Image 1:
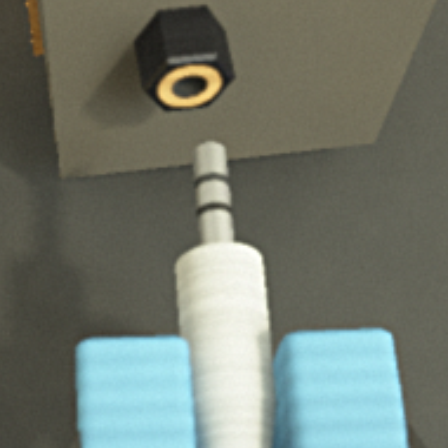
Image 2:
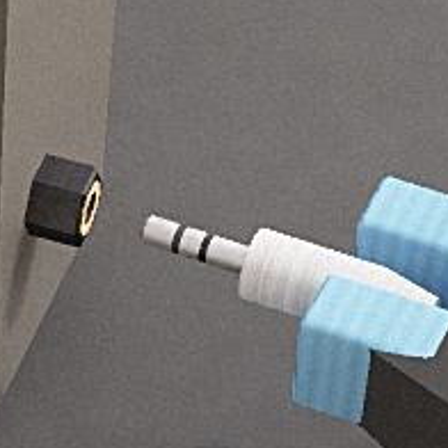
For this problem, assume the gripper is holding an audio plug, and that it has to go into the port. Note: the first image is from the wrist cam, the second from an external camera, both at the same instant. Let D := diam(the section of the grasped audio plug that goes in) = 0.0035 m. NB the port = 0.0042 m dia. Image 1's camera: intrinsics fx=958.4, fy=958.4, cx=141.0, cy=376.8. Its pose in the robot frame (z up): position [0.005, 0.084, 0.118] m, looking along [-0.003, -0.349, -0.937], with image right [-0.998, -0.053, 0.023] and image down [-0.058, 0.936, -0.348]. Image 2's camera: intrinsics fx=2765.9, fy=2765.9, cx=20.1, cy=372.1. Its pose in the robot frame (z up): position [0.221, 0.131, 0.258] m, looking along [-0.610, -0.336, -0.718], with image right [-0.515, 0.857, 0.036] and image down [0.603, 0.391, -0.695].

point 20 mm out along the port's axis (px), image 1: (222, 251)
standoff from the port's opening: 7 mm
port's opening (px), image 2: (90, 208)

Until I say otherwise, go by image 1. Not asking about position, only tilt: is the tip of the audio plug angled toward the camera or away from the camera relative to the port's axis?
away
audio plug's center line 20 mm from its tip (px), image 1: (223, 318)

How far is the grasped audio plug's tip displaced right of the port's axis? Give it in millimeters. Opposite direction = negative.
1

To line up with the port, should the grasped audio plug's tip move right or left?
left
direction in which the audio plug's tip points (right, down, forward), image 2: [-0.90, -0.31, 0.29]
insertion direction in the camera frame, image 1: [-0.15, -0.93, 0.34]
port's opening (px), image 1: (189, 86)

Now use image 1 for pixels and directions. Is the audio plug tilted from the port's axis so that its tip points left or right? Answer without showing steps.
right

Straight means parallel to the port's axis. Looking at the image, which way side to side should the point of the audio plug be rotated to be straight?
Left
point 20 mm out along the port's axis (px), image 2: (249, 250)
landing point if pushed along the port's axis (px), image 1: (198, 96)
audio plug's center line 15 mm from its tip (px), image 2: (260, 265)
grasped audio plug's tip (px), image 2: (144, 228)
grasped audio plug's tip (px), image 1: (208, 148)
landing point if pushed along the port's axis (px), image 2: (92, 214)
